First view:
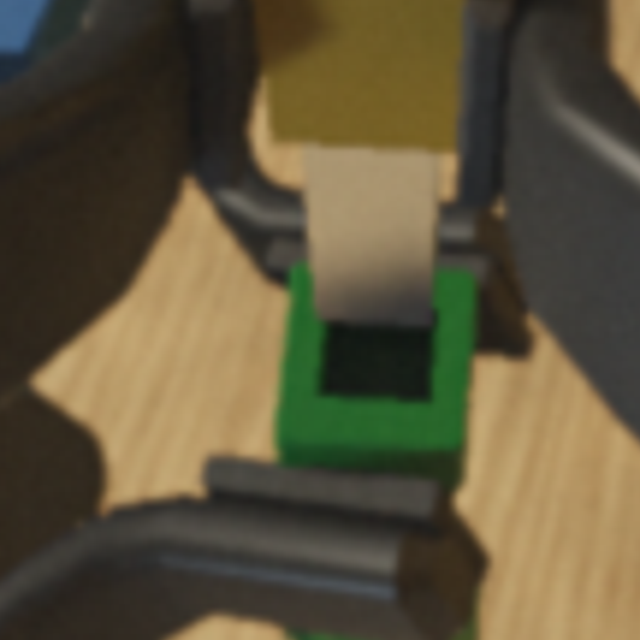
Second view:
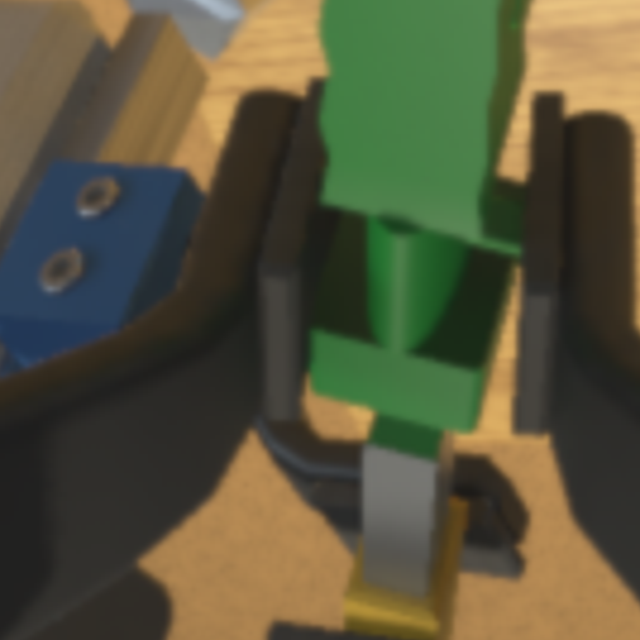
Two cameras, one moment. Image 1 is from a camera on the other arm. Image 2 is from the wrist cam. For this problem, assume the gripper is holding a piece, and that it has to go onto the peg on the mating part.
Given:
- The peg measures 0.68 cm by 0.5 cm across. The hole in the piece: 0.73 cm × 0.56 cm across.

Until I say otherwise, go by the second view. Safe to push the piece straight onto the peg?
Yes. It's lined up and straight, so slide it straight on.
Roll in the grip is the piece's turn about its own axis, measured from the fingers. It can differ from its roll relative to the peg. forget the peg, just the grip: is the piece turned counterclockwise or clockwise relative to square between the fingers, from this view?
clockwise
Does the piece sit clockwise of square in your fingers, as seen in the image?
Yes
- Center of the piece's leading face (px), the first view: [377, 352]
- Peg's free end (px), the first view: [378, 277]
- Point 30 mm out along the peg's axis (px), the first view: [383, 442]
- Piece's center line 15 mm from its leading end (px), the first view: [380, 429]
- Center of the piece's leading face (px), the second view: [418, 322]
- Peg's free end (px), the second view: [414, 404]
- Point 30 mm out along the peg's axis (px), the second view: [425, 174]
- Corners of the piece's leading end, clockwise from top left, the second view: [367, 214], [523, 254], [475, 440], [306, 395]
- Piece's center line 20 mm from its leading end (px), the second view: [427, 152]
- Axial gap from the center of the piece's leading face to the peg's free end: 12.7 mm
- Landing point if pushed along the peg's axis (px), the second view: [414, 408]
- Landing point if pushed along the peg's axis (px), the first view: [375, 276]
